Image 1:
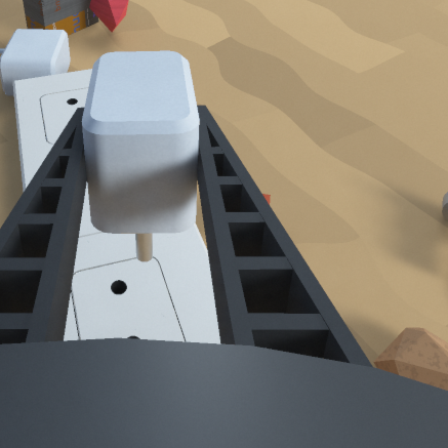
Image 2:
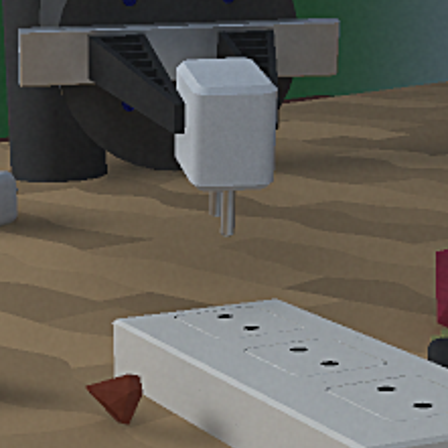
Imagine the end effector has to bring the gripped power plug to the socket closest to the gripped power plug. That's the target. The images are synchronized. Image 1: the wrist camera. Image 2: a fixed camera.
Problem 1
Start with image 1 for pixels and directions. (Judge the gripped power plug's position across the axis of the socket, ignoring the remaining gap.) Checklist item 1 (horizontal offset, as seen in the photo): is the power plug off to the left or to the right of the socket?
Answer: Right

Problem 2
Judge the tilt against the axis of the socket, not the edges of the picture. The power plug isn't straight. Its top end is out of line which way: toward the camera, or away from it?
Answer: away

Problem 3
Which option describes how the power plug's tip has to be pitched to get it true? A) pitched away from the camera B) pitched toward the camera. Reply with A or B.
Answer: A

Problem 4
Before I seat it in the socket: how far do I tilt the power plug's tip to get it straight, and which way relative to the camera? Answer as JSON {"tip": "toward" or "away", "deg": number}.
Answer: {"tip": "away", "deg": 8}

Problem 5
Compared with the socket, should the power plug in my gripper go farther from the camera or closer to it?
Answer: It should go closer to the camera.

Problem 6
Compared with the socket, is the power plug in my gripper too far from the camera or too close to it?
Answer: It's too far from the camera.

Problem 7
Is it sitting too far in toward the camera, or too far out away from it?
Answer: Too far out away from it

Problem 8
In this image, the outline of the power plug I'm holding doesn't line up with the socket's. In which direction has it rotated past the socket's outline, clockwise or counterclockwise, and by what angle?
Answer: Clockwise, 15°.

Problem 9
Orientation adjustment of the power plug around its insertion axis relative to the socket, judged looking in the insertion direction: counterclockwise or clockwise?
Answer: counterclockwise

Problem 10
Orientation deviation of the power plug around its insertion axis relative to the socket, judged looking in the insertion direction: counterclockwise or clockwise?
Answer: clockwise
